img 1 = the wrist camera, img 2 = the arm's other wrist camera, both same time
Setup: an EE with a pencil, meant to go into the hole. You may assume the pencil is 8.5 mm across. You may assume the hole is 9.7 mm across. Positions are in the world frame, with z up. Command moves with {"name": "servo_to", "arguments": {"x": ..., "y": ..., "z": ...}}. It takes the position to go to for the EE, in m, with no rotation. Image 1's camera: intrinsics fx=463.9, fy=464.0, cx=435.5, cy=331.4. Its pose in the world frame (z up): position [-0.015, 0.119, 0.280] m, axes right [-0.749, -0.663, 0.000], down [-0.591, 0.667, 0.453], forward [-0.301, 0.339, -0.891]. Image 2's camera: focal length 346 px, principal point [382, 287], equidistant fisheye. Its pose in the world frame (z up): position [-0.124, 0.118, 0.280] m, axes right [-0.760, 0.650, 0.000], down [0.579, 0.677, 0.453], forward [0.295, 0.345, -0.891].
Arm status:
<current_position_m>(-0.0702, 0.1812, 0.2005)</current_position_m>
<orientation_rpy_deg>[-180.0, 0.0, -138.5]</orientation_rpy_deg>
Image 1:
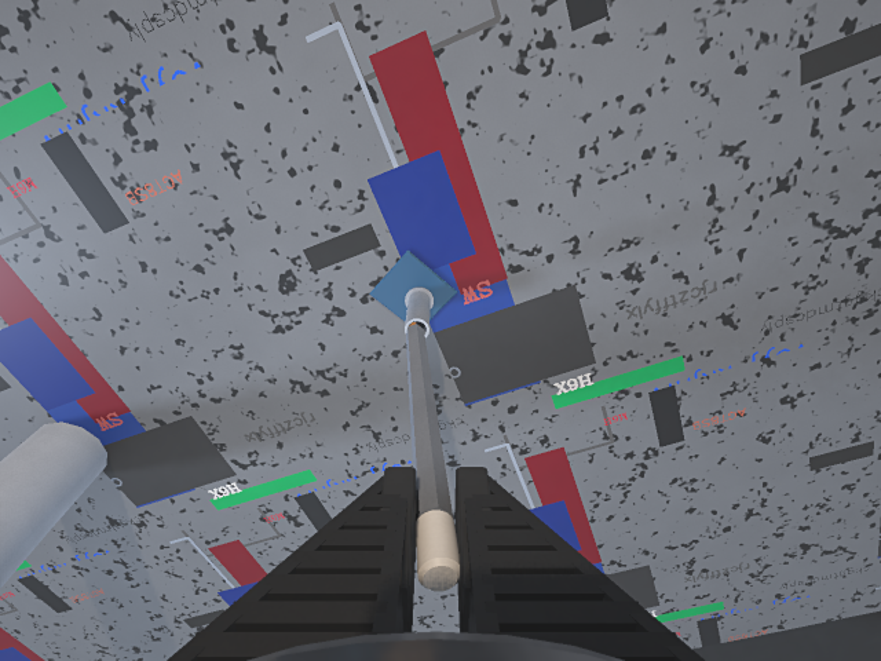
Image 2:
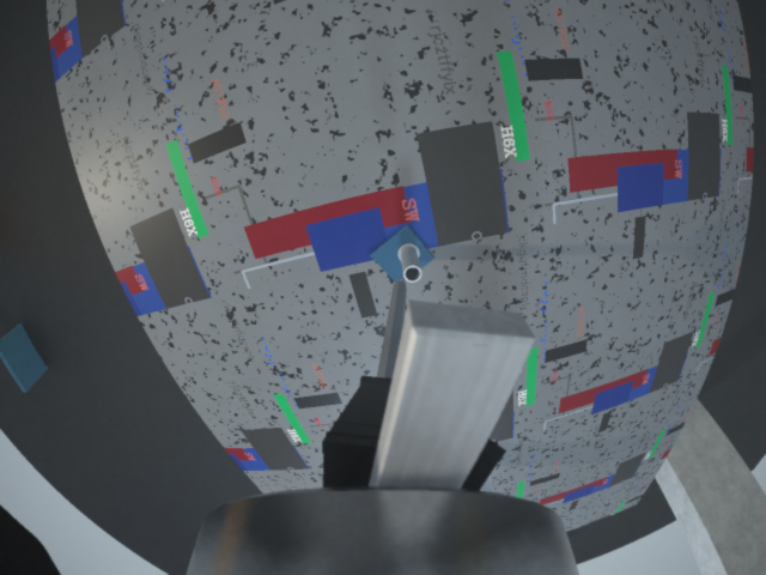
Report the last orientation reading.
[-180.0, 0.0, -138.5]
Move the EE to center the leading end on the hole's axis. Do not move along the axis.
{"name": "servo_to", "arguments": {"x": -0.0762, "y": 0.1863, "z": 0.2005}}
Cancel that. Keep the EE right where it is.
{"name": "servo_to", "arguments": {"x": -0.0702, "y": 0.1812, "z": 0.2005}}
